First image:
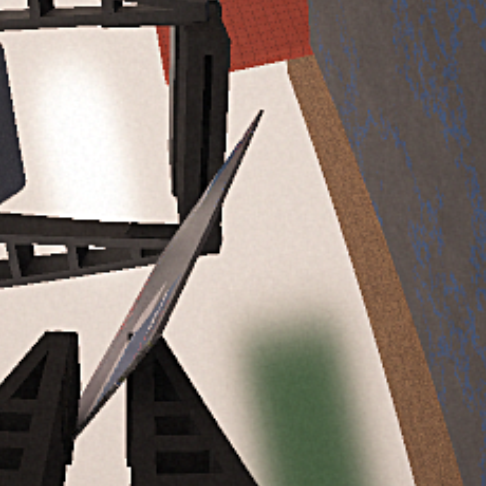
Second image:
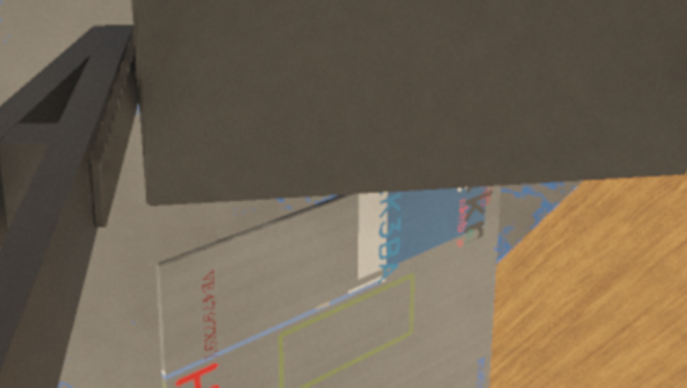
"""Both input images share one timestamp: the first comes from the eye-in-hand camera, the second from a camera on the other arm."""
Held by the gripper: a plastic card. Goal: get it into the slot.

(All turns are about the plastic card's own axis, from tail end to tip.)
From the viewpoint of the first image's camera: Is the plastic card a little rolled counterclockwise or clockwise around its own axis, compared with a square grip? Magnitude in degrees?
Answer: 28° clockwise
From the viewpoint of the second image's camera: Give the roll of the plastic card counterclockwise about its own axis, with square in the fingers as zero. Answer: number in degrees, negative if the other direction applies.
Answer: 28
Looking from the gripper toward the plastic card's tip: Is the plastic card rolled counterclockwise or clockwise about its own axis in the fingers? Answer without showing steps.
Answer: Clockwise
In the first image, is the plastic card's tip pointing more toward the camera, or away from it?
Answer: Away
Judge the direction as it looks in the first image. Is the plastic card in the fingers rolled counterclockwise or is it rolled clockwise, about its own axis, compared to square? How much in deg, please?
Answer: 28° clockwise
